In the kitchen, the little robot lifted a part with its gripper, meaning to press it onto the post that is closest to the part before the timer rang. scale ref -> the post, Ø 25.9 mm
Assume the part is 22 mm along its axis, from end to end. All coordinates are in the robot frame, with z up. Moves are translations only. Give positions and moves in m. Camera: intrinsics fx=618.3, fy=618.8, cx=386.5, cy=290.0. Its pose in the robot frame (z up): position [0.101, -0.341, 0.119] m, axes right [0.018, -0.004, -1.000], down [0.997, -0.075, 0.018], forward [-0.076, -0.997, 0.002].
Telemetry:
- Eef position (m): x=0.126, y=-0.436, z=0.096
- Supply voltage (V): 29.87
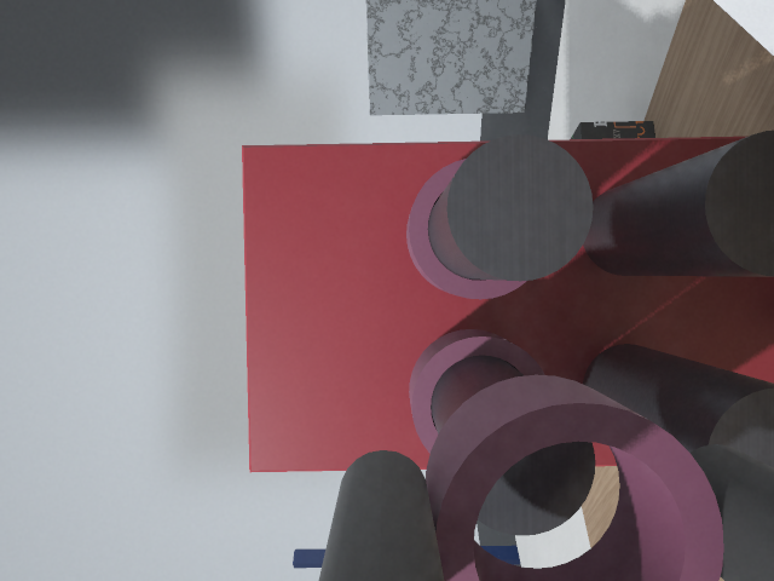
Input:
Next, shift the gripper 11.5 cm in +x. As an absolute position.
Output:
x=0.241, y=-0.436, z=0.096
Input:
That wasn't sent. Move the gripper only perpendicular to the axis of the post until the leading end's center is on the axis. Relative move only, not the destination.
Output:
x=0.000, y=0.000, z=0.000
